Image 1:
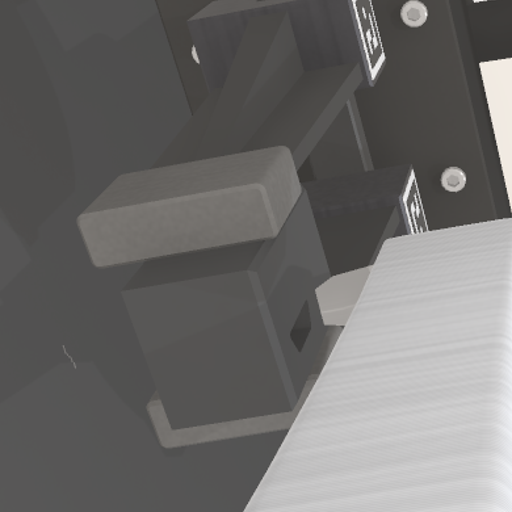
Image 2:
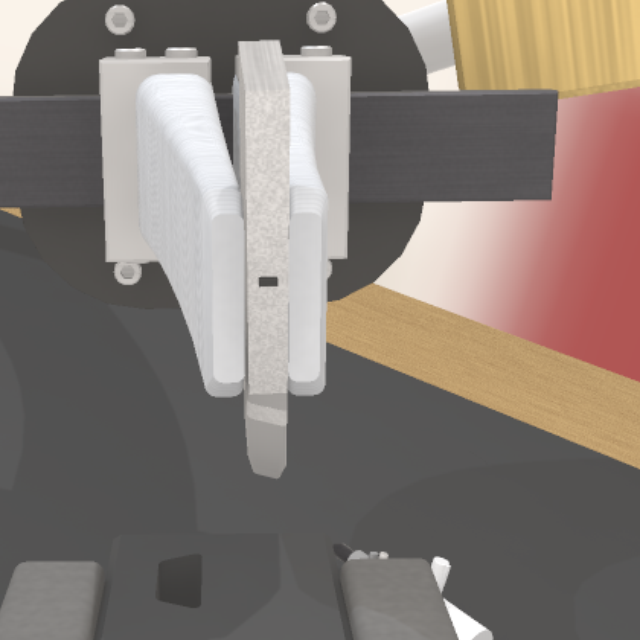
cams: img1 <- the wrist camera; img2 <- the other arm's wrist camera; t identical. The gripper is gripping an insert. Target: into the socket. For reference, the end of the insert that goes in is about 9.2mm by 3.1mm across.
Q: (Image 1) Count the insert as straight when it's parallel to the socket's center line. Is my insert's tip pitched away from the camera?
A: No.
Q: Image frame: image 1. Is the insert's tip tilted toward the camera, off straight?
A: Yes.
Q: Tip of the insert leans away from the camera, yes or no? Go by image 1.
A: No
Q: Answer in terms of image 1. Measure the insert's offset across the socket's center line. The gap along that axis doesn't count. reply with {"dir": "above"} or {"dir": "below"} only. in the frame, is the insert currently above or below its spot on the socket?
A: {"dir": "above"}
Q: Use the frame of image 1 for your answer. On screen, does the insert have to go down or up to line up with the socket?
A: Down
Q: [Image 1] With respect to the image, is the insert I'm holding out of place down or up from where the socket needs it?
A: up
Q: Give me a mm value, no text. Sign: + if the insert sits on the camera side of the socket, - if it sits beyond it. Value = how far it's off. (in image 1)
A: 12.8
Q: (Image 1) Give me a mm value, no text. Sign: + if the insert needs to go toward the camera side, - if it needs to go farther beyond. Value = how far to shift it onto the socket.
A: -12.8
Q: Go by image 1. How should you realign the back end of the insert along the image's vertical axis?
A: Tilt it down
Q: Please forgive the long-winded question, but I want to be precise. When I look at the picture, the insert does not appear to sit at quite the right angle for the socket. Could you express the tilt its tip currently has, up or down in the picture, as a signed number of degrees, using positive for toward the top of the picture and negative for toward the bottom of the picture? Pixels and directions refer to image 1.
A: -7°
